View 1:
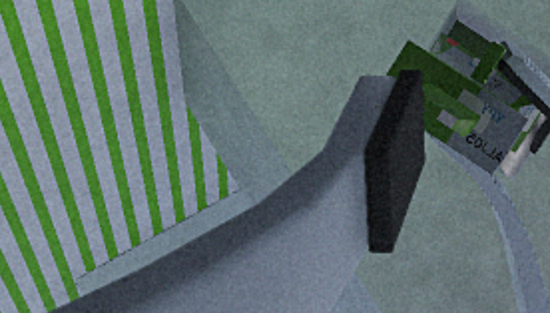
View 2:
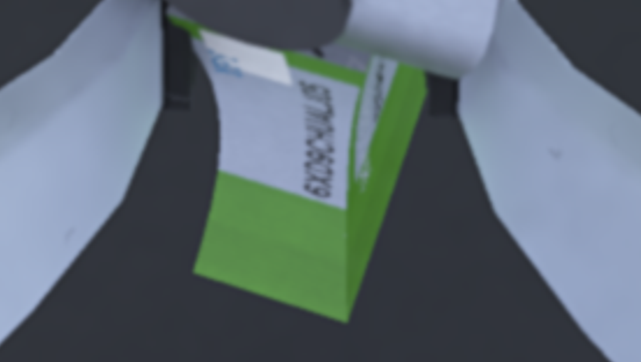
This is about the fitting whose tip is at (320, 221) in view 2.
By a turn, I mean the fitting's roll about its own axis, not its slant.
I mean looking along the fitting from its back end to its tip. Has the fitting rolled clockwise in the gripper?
Yes
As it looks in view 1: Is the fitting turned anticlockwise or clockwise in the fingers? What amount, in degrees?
17 degrees anticlockwise
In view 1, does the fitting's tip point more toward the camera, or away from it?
Toward
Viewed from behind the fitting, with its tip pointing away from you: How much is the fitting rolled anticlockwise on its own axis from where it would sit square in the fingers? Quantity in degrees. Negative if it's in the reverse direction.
-17
